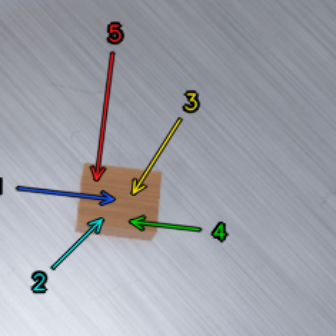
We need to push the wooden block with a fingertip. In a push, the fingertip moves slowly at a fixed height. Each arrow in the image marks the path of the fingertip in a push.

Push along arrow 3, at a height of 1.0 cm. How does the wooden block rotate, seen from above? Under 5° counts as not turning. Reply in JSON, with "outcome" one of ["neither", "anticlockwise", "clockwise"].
{"outcome": "clockwise"}
